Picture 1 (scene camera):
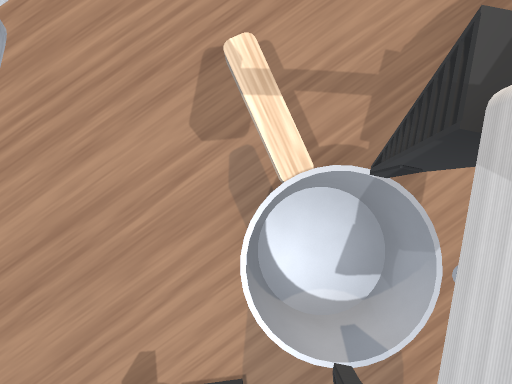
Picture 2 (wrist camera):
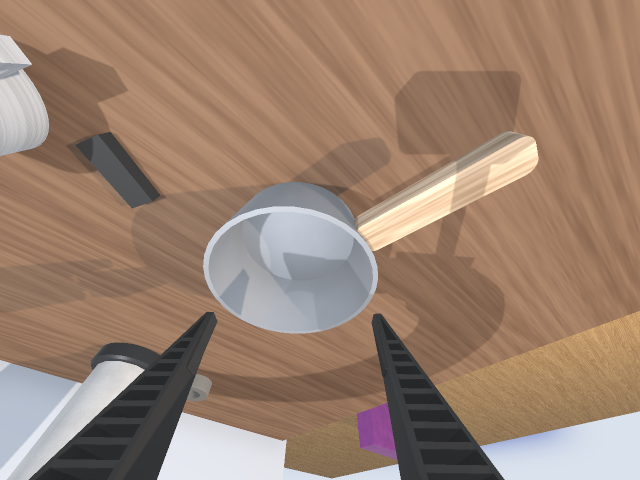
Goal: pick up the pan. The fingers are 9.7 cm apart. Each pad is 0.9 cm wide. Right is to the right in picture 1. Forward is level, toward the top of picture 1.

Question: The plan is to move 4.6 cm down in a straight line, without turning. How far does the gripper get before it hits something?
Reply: About 2.8 cm
